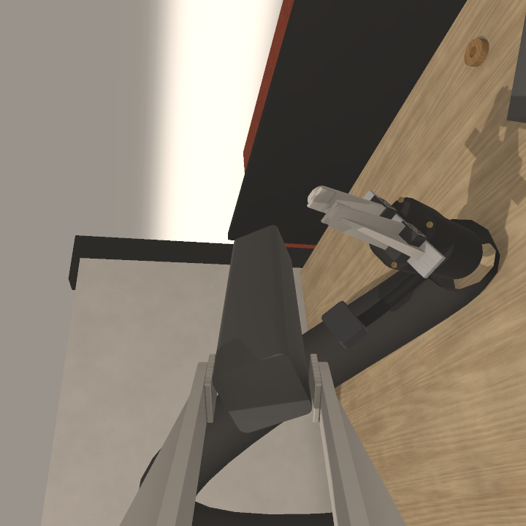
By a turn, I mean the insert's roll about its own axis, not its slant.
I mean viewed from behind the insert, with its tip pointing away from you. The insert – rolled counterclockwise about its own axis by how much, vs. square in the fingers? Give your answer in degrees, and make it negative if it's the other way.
+23
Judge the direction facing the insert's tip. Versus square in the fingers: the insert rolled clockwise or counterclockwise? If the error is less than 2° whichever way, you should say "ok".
clockwise
